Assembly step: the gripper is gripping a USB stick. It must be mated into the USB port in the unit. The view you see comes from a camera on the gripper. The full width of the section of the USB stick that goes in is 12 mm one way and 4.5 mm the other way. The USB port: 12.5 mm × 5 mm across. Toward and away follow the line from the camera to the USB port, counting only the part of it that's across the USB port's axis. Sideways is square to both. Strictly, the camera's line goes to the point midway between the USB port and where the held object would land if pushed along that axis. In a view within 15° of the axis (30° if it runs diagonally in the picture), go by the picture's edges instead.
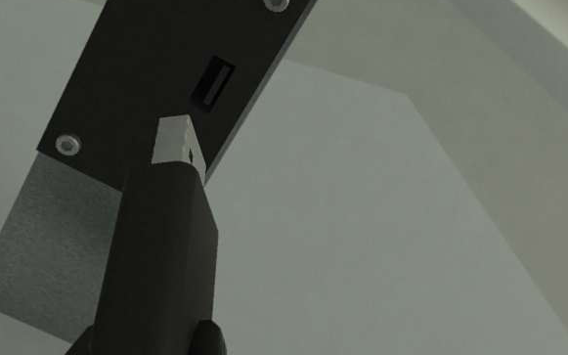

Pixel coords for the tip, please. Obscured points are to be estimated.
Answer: (183, 142)
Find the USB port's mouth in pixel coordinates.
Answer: (211, 85)
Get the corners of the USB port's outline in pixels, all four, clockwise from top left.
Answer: (213, 54), (236, 66), (208, 114), (186, 102)
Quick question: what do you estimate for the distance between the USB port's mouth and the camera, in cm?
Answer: 13.9 cm
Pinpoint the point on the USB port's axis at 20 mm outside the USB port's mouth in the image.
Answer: (181, 134)
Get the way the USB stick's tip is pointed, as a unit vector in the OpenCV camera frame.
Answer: [-0.12, -0.63, 0.77]
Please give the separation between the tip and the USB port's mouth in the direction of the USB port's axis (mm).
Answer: 29.6 mm
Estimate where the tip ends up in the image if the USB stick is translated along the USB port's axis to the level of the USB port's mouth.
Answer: (227, 67)
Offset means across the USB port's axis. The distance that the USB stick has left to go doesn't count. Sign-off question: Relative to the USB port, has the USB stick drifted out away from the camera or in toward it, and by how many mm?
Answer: In toward the camera, 5.2 mm
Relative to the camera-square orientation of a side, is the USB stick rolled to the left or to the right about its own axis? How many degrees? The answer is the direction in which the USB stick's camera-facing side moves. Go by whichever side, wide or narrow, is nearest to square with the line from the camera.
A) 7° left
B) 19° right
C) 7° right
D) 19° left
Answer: D
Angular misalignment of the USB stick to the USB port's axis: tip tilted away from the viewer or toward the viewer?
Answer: Toward
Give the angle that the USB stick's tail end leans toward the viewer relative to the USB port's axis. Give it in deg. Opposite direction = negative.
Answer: -10
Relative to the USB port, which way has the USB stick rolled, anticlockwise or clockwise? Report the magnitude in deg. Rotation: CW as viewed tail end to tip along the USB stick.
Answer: Anticlockwise, 35°
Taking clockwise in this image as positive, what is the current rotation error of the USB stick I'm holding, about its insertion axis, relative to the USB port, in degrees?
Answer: -35°
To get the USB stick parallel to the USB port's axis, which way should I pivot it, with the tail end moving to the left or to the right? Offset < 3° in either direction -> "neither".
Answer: Left
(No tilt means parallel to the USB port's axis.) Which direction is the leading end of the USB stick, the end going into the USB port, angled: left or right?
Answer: left
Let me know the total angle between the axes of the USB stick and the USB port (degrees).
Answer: 19°
